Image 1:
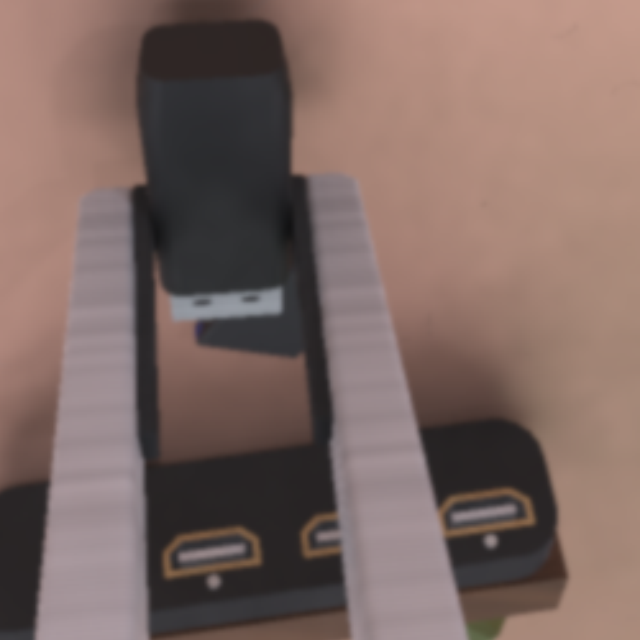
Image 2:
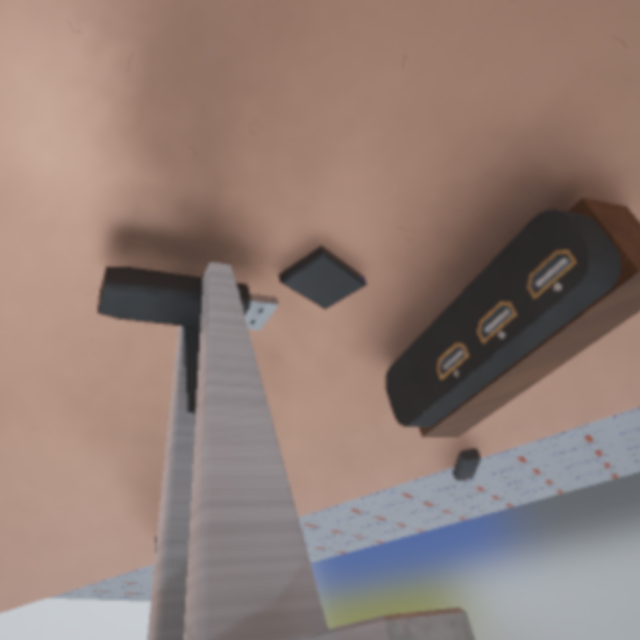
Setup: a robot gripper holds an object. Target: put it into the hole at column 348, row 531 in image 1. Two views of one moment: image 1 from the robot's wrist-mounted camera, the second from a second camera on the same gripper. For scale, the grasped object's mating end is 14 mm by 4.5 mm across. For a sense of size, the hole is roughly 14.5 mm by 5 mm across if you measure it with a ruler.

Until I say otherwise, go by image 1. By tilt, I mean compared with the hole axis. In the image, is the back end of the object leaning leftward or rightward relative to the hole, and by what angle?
Rightward, 4°

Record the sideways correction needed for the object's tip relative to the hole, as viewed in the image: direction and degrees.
Right, 4°

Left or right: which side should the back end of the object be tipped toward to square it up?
Left

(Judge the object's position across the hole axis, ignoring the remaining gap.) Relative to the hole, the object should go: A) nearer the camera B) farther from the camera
A

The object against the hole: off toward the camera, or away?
away

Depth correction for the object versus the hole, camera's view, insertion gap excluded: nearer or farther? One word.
nearer

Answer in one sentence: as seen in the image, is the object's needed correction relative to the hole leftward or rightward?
Its needed correction is rightward.

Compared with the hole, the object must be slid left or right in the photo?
Right
